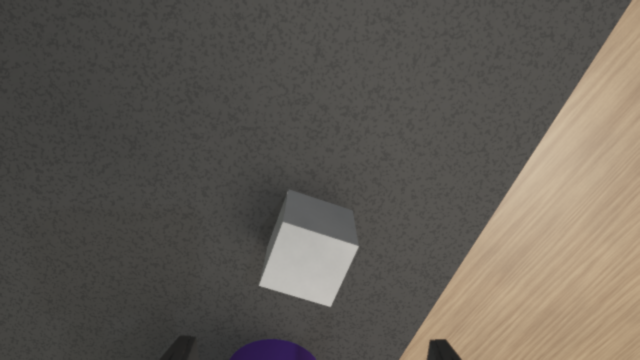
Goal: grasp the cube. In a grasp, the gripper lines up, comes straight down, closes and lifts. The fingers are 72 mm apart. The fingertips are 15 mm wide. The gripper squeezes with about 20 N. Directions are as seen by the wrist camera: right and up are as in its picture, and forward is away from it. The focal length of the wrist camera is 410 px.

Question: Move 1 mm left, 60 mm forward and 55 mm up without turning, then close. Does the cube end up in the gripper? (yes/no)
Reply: no
